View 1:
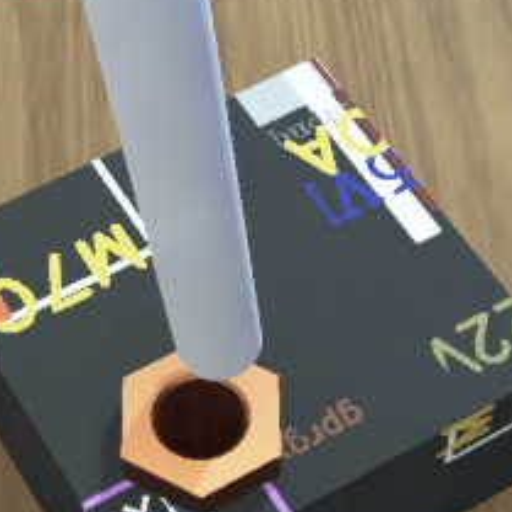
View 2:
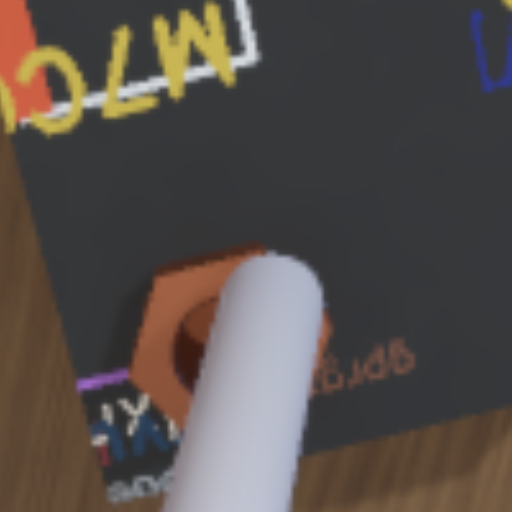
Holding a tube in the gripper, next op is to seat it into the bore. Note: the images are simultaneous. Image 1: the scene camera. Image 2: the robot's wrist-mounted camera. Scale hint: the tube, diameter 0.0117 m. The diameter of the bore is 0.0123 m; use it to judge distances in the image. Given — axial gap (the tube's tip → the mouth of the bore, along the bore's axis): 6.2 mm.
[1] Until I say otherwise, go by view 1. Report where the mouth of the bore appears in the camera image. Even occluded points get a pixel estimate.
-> x=200, y=416
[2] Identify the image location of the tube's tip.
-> x=218, y=339
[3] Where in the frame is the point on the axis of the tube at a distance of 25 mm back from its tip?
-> x=202, y=263
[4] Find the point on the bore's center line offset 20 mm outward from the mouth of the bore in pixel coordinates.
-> x=197, y=335
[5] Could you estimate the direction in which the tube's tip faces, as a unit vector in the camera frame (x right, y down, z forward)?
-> [0.08, 0.42, 0.90]
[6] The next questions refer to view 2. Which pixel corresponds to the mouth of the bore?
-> x=229, y=352
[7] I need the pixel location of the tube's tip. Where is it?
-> x=272, y=304
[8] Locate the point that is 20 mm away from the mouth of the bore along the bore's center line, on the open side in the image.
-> x=232, y=397
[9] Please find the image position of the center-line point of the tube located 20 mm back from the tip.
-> x=256, y=375
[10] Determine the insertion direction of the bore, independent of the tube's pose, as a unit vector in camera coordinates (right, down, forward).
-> [0.03, -0.43, 0.90]
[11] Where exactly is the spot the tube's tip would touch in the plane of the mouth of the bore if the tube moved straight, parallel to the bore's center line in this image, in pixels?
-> x=270, y=291
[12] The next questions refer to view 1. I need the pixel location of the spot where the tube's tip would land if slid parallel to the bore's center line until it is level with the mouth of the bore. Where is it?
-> x=219, y=364
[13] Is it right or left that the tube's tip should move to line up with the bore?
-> Left
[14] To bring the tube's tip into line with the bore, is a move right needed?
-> No
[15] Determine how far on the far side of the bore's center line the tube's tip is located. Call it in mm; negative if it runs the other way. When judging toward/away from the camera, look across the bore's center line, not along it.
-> 8.0
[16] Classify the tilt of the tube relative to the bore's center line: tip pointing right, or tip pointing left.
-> Right
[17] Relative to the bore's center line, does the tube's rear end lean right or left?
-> Left
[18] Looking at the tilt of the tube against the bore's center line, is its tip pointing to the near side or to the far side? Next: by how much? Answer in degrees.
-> 10° to the far side
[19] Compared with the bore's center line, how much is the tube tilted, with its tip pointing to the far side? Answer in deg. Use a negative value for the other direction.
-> 10
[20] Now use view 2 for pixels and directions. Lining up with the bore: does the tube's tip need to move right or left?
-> Left
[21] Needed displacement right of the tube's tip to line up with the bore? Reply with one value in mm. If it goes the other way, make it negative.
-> -4.6
